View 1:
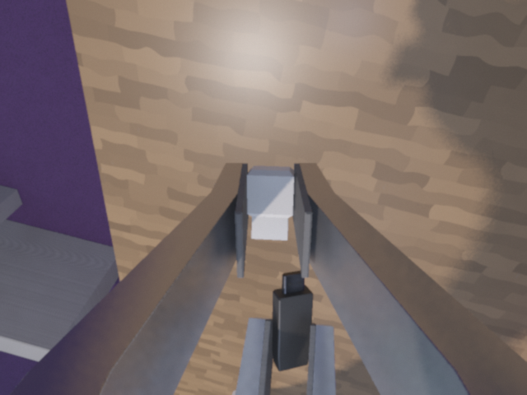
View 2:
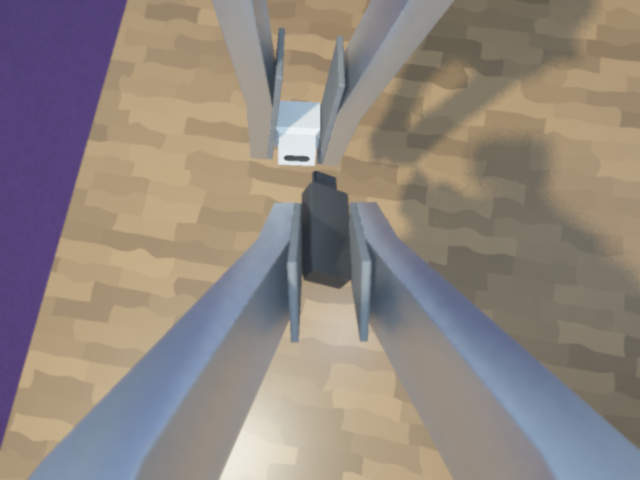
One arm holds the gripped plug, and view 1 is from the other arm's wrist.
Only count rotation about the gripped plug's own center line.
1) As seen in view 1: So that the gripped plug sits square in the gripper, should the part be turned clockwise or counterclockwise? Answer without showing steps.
clockwise
